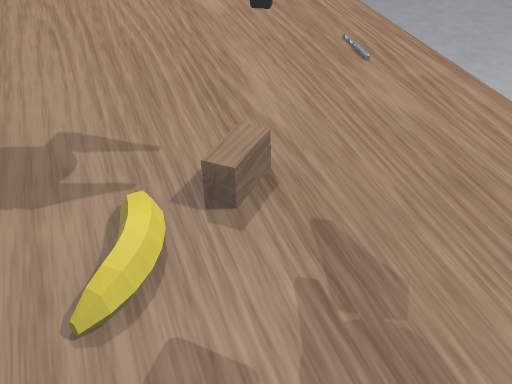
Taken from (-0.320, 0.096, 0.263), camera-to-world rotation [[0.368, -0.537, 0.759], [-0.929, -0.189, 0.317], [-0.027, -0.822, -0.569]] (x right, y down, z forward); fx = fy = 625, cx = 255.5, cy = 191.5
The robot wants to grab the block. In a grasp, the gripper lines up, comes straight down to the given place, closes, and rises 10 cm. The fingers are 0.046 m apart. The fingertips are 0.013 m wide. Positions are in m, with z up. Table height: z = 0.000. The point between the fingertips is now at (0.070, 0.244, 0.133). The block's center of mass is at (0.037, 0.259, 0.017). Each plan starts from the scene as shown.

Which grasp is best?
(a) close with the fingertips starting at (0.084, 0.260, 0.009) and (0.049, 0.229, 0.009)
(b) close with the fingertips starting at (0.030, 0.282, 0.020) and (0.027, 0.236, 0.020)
(b)

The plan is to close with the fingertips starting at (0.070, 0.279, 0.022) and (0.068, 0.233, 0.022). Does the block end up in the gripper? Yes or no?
Yes

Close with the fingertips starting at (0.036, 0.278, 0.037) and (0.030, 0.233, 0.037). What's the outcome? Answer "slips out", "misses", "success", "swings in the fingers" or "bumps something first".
misses

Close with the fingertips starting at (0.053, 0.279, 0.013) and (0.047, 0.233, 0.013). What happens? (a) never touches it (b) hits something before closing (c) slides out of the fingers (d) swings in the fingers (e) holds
e
